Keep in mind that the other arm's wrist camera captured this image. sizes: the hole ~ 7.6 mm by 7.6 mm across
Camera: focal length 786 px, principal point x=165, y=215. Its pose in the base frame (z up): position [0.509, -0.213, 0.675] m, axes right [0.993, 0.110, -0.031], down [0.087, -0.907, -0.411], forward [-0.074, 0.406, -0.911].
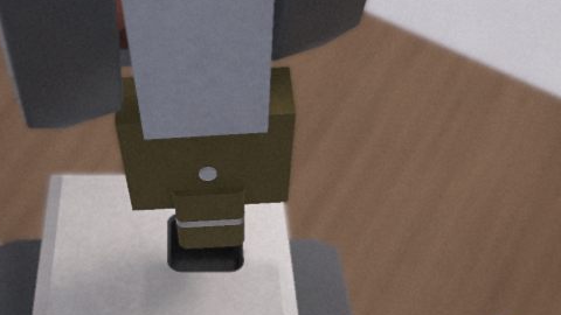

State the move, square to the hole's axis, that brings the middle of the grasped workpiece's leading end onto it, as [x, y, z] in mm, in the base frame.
[-0.5, 1.5, -0.4]
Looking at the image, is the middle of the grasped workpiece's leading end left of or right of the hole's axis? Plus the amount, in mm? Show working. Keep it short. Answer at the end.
Tip at x=210, y=220, hole at x=204, y=241
Gap along the axis ≈ 5.6 mm
Pushed straight in, it lands at x=208, y=253
Its miss has a component of 4.5 px right
Scale that way ≈ 9.15 px/mm
Offset = 4.5 / 9.15 = 0.5 mm
Answer: right, 0.5 mm
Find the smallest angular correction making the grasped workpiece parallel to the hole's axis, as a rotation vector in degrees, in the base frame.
[-8, 4, -1]
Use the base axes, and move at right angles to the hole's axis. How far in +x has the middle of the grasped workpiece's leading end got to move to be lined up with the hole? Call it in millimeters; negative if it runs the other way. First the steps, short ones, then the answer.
Move right ≈ -0.5 mm, along [1.00, 0.03, -0.01]
Move away from the camera ≈ 1.6 mm, along [-0.03, 0.96, -0.27]
x: -0.5 × 1.0 + 1.6 × -0.03 = -0.5 mm
Answer: -0.5
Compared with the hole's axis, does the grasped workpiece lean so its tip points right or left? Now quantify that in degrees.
right, 4°
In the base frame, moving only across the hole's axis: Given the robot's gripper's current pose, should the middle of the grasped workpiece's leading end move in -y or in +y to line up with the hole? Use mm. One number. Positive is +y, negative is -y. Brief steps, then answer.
Move right ≈ -0.5 mm, along [1.00, 0.03, -0.01]
Move away from the camera ≈ 1.6 mm, along [-0.03, 0.96, -0.27]
y: -0.5 × 0.03 + 1.6 × 0.96 = 1.5 mm
Answer: 1.5
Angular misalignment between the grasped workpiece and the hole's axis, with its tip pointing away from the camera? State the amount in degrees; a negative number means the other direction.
7
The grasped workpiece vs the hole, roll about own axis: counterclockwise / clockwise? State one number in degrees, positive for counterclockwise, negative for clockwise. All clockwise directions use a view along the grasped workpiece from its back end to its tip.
1
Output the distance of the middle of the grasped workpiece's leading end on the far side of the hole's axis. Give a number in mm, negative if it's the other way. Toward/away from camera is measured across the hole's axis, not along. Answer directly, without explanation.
-1.6
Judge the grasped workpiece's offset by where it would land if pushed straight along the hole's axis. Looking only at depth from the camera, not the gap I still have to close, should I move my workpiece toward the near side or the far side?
Toward the far side.
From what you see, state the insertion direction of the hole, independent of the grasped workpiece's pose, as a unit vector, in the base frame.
[0.00, -0.27, -0.96]
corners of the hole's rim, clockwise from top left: x=170, y=215, x=237, y=215, x=241, y=269, x=170, y=269
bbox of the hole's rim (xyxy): [170, 215, 241, 269]
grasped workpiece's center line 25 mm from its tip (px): x=200, y=46
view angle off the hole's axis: 38°
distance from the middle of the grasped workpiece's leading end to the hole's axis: 1.7 mm
